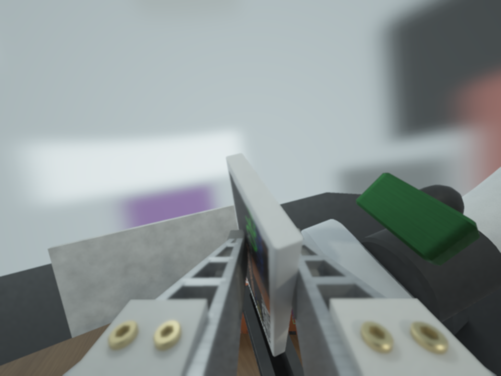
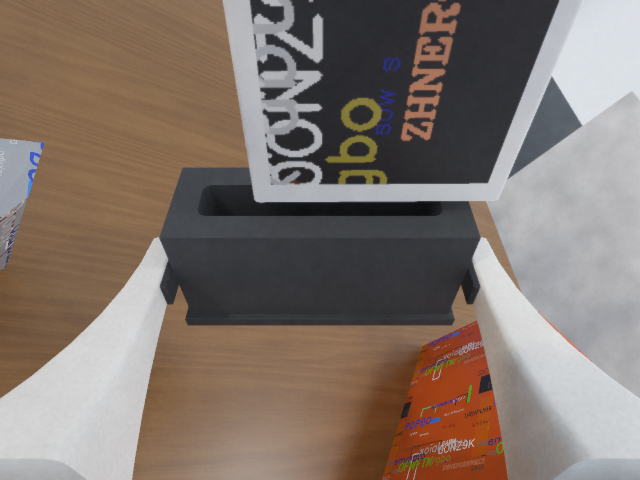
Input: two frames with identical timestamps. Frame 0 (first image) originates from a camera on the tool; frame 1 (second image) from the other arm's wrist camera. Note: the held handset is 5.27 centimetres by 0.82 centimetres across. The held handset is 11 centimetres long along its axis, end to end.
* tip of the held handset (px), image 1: [263, 308]
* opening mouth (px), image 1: [268, 330]
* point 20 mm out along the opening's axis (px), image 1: [268, 319]
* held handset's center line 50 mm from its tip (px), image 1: [260, 273]
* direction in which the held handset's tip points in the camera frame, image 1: [0.07, 0.79, 0.61]
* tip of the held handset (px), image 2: [375, 189]
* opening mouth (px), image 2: [319, 199]
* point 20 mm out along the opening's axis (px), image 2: [319, 124]
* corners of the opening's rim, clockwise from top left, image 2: [204, 184], [435, 184], [444, 216], [195, 216]
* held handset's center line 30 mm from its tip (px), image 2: [392, 54]
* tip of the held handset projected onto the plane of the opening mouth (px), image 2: [373, 202]
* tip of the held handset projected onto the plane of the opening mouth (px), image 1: [263, 310]
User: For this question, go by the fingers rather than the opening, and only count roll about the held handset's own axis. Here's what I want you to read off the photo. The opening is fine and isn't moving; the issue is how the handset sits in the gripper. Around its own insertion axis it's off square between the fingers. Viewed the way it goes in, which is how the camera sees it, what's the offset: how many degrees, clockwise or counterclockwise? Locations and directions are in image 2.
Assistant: 21 degrees counterclockwise
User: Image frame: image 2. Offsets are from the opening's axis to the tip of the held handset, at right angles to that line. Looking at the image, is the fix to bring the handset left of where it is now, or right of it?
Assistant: The fix is to bring it left.
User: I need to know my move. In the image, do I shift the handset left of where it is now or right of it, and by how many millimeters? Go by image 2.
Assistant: Left of it, 12.2 mm
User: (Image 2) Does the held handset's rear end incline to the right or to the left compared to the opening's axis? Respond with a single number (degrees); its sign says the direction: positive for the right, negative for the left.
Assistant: 0
